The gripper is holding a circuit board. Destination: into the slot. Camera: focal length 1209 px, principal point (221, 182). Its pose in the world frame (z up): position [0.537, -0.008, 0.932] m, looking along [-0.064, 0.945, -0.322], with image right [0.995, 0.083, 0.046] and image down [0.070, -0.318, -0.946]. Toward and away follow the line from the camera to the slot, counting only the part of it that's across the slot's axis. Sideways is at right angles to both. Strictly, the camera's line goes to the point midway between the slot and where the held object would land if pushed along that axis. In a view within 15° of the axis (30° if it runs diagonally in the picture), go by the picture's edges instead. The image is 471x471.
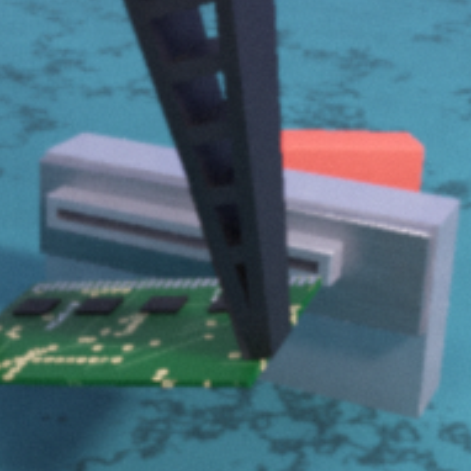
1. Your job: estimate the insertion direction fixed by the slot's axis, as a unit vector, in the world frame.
[0.33, 0.94, 0.00]
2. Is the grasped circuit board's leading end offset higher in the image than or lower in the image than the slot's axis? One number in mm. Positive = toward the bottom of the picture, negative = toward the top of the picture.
6.0
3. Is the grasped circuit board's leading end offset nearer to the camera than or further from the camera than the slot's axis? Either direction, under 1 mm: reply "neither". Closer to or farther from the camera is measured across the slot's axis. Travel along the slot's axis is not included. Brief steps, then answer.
Leading end at (171, 282), slot at (181, 239)
Gap along the axis ≈ 25.3 mm
Pushed straight in, it lands at (223, 242)
Its miss has a component of 31.9 px nearer to the camera
Scale that way ≈ 3.88 px/mm
Offset = 31.9 / 3.88 = 8.2 mm
Answer: nearer
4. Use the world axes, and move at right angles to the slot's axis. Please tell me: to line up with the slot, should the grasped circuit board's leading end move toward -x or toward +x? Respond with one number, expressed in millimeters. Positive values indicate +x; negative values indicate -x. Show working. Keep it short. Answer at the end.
Move toward the bottom of the picture ≈ -6.0 mm, along [0.66, -0.23, -0.72]
Move further from the camera ≈ 8.2 mm, along [-0.68, 0.24, -0.70]
x: -6.0 × 0.66 + 8.2 × -0.68 = -9.5 mm
Answer: -9.5
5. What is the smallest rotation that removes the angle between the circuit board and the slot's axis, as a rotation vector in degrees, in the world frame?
[-3, 1, -3]
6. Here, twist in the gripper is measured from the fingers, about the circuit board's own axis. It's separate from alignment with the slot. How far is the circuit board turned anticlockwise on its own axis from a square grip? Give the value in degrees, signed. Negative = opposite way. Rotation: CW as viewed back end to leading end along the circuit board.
-6
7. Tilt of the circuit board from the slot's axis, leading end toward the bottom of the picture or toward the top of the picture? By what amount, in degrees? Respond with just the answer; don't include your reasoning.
5° up
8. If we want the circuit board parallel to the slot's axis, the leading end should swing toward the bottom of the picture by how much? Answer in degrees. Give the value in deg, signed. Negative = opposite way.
5
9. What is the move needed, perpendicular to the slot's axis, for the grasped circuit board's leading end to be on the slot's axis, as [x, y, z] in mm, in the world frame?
[-9.5, 3.3, -1.4]
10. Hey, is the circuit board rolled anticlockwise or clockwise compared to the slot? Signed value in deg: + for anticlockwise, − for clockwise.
13
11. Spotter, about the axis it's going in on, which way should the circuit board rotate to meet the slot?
Clockwise
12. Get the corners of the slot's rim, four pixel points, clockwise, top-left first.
(56, 207), (318, 262), (317, 274), (56, 218)
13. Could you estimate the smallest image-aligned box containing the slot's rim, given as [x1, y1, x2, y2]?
[56, 207, 318, 274]
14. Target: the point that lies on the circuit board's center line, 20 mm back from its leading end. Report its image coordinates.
(129, 327)
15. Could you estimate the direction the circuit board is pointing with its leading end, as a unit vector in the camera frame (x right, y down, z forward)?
[0.36, -0.34, 0.87]
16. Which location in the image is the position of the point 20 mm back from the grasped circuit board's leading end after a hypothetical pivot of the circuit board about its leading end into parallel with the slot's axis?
(123, 320)
